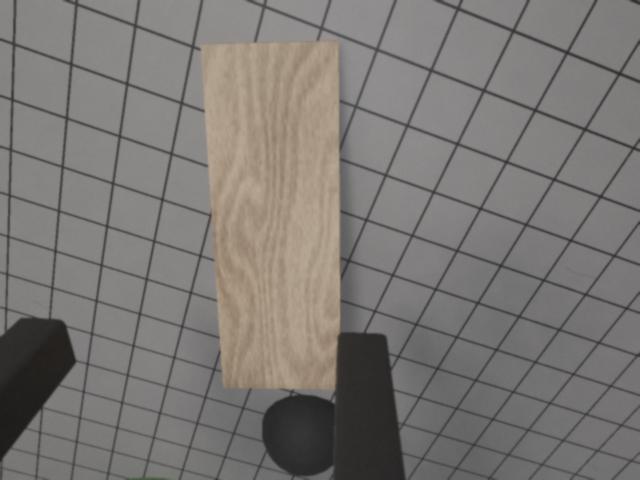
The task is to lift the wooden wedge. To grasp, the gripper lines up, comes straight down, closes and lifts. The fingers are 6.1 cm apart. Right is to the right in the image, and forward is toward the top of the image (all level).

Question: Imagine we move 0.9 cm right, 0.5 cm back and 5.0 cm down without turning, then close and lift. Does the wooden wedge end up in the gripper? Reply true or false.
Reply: true
